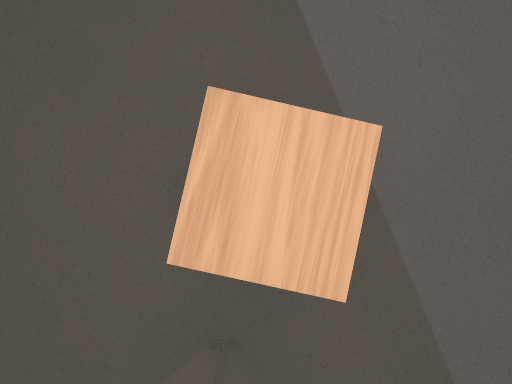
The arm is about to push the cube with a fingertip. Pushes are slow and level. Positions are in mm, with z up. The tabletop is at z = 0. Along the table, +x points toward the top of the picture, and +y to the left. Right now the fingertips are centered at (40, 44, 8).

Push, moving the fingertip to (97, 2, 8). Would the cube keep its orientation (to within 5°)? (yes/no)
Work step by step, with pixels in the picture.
The push goes from (224, 348) to (324, 211).
In the picture, it goes mostly up.
The center of mass is at (269, 195).
The push's line passes right of the center of mass.
Pushing up, right of the center of mass, turns it counterclockwise.
Answer: no

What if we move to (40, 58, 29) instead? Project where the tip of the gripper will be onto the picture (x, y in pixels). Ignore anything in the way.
(178, 381)

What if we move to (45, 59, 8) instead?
(188, 336)
